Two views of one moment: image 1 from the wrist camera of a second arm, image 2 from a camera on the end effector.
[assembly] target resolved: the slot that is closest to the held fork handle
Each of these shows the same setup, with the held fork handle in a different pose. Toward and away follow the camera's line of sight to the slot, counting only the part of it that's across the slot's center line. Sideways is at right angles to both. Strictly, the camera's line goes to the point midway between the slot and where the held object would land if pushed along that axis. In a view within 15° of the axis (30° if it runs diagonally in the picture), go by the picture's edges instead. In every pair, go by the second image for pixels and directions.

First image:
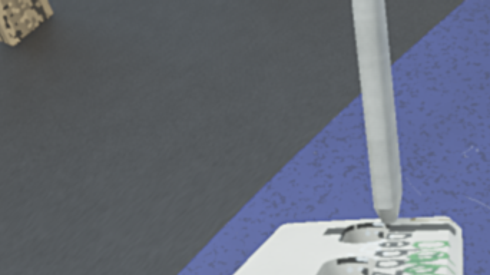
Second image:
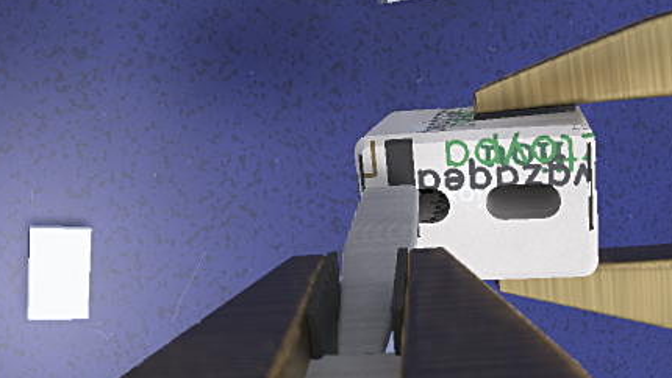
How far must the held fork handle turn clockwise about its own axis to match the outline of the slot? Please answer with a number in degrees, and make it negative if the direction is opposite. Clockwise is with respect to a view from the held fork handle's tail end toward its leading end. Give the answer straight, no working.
-1
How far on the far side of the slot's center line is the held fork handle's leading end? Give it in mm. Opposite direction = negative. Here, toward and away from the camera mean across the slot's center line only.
-0.9

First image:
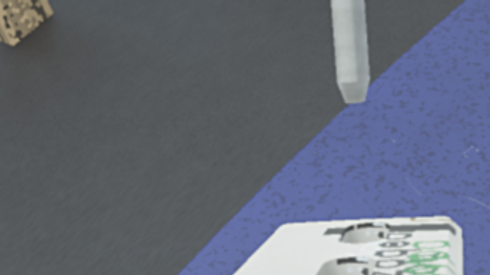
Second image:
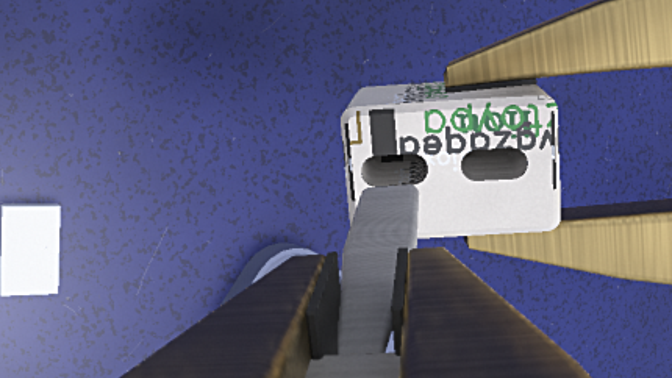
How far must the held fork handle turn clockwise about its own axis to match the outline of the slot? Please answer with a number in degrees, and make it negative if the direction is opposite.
0
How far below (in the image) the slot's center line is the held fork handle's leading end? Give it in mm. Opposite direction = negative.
0.0
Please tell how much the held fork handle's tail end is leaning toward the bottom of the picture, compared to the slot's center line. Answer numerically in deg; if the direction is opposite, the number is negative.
0

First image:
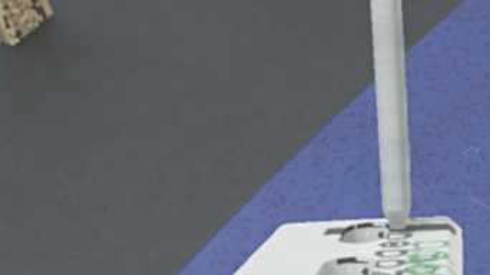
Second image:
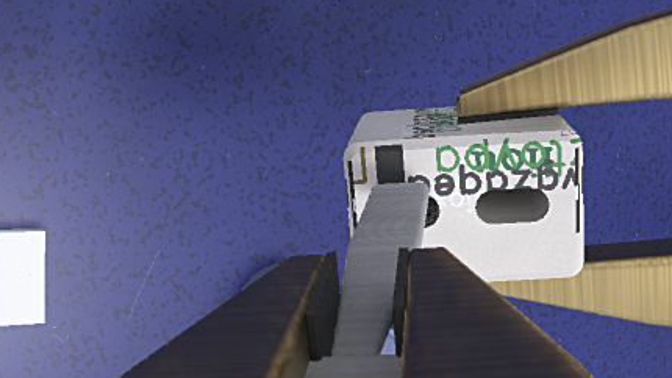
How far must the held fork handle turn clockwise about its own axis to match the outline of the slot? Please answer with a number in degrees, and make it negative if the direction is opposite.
0
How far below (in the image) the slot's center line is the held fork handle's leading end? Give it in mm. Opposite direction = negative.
-6.7
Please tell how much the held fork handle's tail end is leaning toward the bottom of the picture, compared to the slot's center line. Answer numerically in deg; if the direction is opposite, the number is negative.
0

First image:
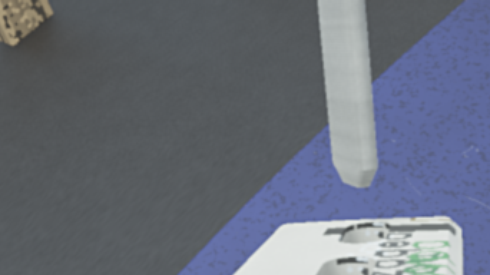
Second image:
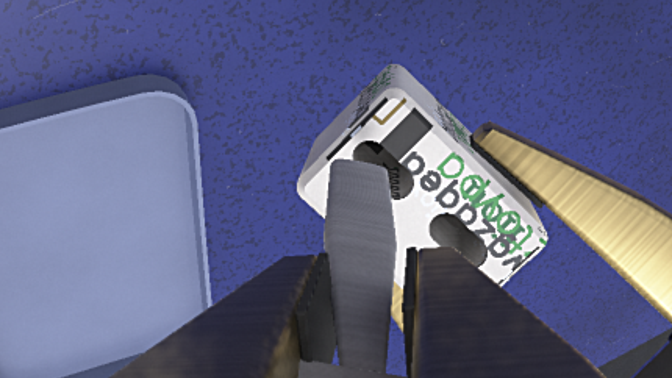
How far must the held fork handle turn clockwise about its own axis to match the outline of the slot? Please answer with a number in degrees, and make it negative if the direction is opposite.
32
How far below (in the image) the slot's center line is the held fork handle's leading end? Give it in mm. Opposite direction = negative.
-3.2
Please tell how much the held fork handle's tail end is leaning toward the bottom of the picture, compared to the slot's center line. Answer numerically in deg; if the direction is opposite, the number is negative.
3

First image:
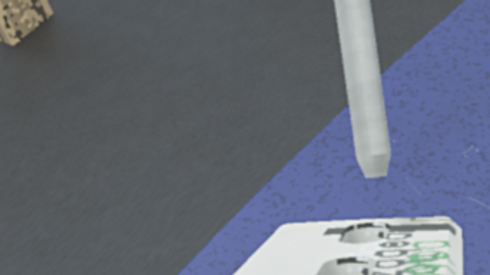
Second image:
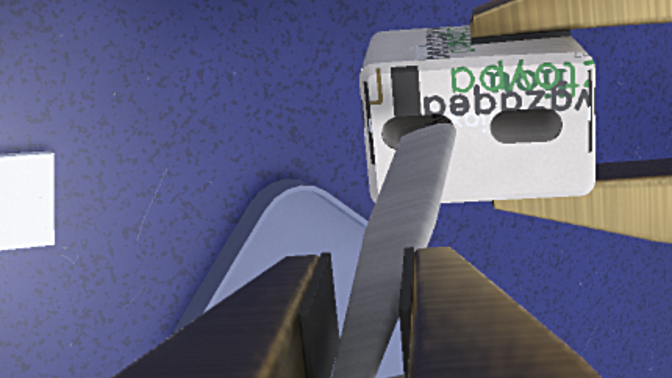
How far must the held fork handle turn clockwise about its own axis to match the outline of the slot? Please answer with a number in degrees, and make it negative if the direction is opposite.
17
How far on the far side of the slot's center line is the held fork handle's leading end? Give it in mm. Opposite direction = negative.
-3.4
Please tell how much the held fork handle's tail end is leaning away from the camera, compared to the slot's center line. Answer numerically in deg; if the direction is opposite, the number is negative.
5
